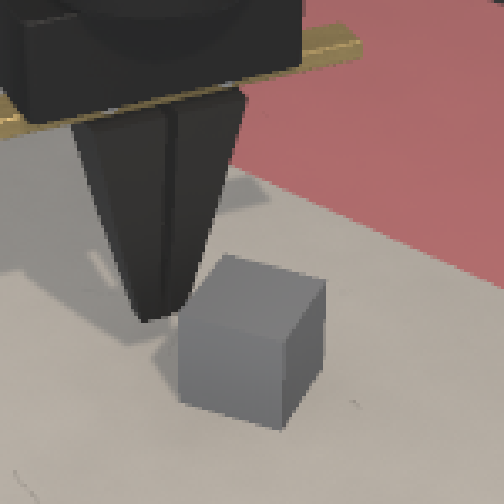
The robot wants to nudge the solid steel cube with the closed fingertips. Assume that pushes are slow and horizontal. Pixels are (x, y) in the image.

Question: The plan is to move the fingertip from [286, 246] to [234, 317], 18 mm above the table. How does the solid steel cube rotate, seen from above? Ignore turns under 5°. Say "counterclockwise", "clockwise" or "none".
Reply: counterclockwise
